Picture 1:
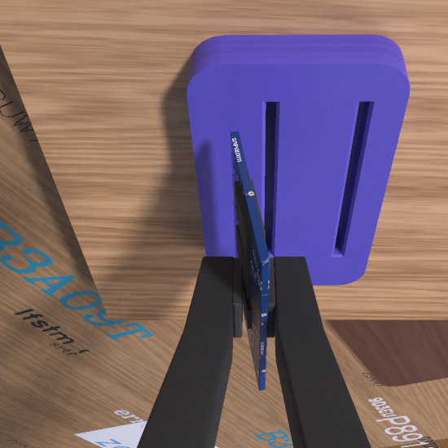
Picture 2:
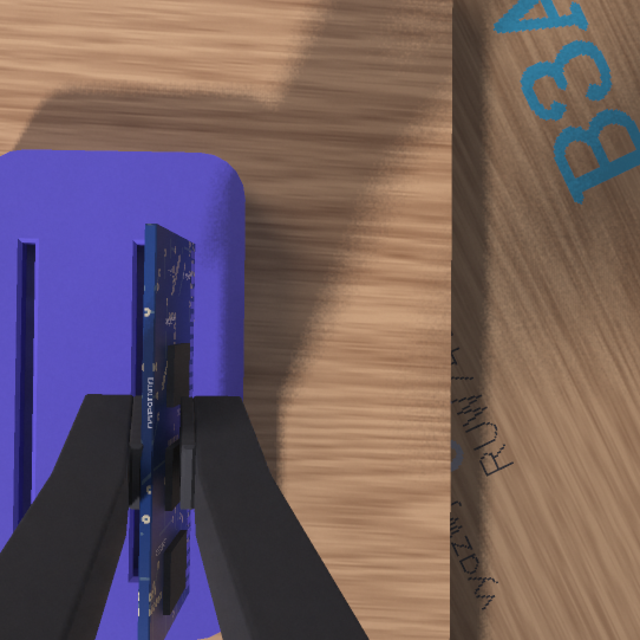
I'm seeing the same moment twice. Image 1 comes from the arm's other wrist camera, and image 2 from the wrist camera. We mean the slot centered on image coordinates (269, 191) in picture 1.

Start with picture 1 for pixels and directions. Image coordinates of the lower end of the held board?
(237, 216)
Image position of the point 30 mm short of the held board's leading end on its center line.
(261, 328)
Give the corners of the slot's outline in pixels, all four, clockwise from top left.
(265, 105), (276, 105), (271, 255), (263, 255)
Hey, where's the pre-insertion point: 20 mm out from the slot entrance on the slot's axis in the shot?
(270, 259)
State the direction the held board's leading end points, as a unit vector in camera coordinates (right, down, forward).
[-0.19, -0.78, 0.60]
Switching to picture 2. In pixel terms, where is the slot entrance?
(141, 410)
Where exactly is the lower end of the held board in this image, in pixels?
(187, 417)
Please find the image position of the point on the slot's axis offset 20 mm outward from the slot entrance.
(137, 424)
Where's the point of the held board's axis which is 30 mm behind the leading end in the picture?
(150, 442)
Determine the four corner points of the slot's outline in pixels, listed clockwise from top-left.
(136, 245), (149, 245), (145, 576), (132, 576)
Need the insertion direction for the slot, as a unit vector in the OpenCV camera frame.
[-0.04, 0.02, 1.00]
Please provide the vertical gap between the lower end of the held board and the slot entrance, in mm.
7.8 mm
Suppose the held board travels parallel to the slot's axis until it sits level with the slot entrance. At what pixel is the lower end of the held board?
(186, 412)
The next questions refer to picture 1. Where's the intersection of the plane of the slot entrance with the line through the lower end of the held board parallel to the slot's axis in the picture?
(237, 190)
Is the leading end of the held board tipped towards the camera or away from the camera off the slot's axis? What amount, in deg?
0°
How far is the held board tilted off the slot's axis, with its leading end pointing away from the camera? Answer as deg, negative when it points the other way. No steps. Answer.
0
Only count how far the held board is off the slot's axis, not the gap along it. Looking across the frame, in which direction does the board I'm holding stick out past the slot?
To the left.
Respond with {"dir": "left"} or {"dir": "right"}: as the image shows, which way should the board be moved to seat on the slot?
{"dir": "right"}
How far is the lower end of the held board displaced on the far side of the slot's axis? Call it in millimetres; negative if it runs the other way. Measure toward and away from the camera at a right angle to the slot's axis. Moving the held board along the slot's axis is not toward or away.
-0.2
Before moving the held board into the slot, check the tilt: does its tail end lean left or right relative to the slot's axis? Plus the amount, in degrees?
right, 11°
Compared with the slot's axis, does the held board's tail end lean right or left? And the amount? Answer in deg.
right, 11°
